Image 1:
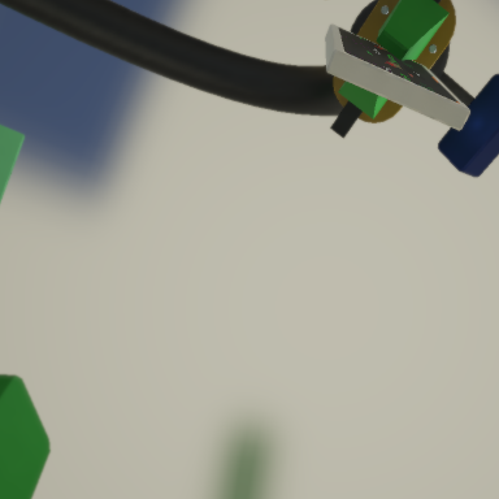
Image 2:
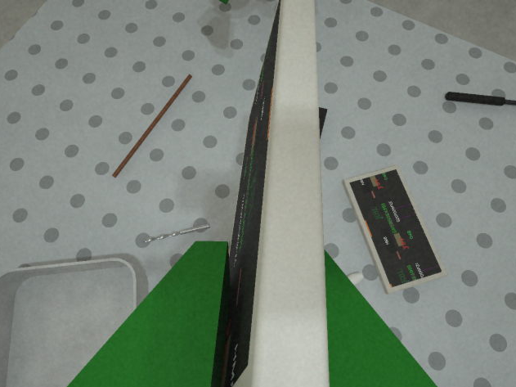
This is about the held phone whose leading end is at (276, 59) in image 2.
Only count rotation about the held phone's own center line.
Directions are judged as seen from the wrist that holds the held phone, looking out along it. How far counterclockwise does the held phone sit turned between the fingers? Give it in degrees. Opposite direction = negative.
-12
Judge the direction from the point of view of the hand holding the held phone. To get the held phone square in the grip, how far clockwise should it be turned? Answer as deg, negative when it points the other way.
-12
